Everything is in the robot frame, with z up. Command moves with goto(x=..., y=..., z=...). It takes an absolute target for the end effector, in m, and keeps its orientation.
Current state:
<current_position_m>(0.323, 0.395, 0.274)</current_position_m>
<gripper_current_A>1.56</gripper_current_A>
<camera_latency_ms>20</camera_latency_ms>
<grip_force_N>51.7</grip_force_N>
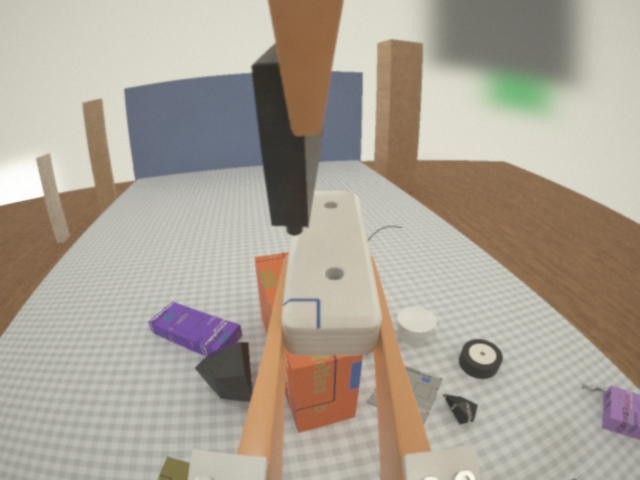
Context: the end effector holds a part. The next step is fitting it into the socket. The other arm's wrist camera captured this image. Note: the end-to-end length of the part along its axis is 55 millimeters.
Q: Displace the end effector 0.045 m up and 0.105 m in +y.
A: goto(x=0.323, y=0.500, z=0.319)

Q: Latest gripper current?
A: 1.56 A
